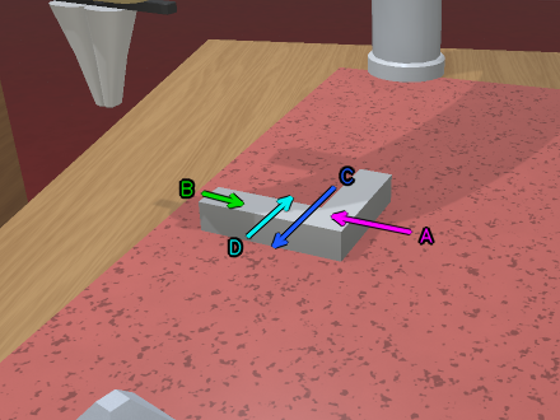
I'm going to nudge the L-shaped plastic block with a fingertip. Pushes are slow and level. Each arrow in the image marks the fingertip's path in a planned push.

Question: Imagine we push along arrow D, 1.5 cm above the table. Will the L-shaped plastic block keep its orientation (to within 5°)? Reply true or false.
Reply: false
